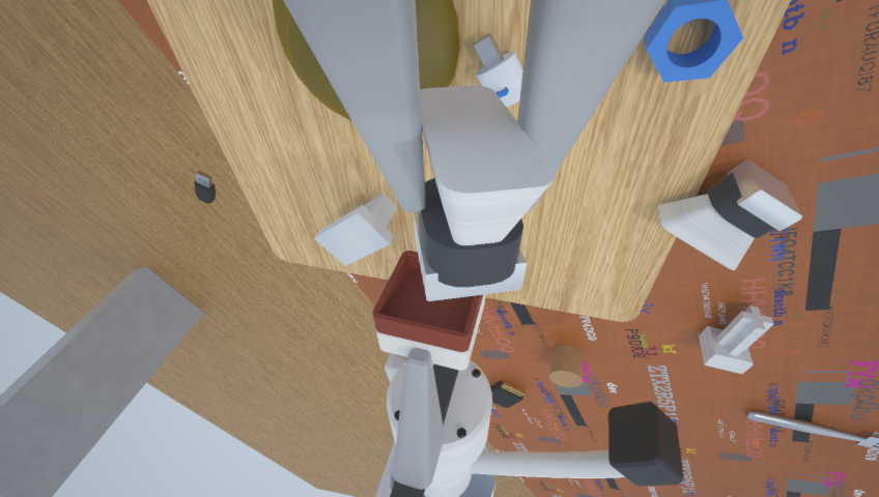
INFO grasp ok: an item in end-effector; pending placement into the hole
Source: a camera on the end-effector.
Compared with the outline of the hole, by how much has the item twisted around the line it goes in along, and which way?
Anticlockwise, 26°.
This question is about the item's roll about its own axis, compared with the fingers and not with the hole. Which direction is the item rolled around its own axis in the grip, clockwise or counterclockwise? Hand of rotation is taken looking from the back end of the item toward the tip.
Counterclockwise
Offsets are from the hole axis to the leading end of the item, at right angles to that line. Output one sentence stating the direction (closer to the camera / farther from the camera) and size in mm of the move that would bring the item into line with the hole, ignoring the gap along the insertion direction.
Move it 13 mm farther from the camera.
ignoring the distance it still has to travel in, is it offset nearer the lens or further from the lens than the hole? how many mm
nearer the lens, 13 mm
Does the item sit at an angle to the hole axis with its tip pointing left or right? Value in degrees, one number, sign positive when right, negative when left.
-1
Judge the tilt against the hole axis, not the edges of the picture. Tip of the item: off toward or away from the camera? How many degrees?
Toward, 2°
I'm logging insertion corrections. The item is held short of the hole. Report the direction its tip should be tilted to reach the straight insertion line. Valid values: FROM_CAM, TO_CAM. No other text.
FROM_CAM
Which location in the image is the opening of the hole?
(432, 289)
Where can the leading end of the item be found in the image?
(464, 264)
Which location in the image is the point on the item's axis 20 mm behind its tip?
(467, 215)
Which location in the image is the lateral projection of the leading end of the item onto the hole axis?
(430, 238)
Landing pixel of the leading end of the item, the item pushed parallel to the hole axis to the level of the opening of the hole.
(463, 315)
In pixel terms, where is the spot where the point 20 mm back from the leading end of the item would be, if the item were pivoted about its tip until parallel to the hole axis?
(466, 216)
